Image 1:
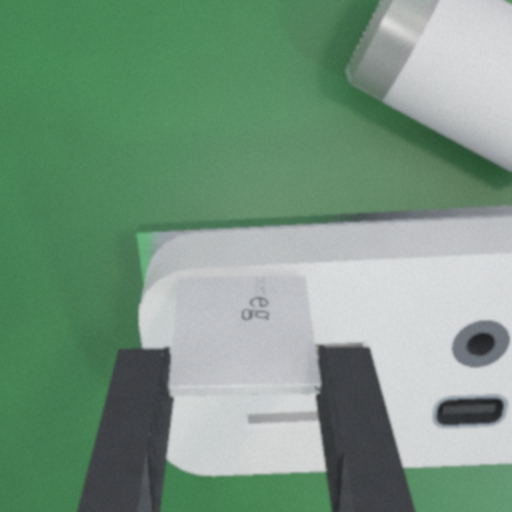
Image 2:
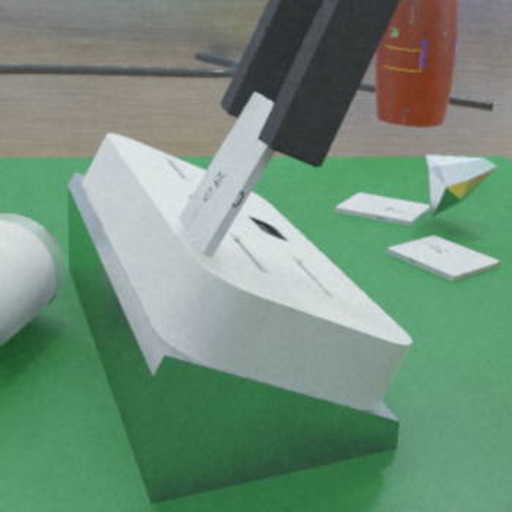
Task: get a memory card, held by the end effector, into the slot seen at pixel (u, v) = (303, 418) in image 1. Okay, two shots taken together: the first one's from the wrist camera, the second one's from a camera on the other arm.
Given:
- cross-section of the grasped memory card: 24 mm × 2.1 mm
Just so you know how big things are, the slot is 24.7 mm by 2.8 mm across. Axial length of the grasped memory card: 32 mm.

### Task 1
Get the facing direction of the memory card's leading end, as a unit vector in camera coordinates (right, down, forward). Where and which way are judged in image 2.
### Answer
[-0.51, 0.86, -0.04]
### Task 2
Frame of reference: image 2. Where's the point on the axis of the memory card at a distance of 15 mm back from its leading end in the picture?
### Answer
[231, 174]
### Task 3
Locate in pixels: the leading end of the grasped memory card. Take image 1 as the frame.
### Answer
[242, 280]
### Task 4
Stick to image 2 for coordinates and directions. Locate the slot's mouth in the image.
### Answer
[315, 277]
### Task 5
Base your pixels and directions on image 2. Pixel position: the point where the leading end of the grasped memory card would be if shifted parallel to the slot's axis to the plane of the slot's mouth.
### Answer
[190, 243]
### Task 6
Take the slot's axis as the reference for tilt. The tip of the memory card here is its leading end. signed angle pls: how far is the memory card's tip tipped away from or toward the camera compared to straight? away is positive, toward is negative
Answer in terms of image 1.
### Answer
-3.7°
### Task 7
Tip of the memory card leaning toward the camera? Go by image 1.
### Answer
Yes
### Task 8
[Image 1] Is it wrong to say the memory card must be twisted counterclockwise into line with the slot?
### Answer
No
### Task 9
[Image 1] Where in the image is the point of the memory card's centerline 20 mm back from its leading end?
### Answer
[243, 344]
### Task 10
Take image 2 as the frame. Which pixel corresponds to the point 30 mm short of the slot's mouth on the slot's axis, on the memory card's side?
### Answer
[373, 165]
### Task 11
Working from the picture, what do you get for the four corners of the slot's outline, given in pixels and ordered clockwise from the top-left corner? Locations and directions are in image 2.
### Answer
[293, 257], [302, 261], [339, 299], [329, 295]
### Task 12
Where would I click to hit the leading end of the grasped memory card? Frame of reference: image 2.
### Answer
[193, 237]
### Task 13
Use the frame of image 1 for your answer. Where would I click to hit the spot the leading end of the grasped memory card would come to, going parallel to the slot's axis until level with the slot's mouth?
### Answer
[242, 277]
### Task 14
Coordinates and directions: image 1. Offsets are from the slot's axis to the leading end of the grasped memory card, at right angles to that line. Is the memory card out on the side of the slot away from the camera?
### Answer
No
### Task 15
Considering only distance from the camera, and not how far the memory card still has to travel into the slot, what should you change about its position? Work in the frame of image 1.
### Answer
Move it farther from the camera
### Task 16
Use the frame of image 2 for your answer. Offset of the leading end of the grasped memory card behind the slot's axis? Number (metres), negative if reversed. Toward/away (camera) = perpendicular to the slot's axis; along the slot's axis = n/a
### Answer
-0.0259
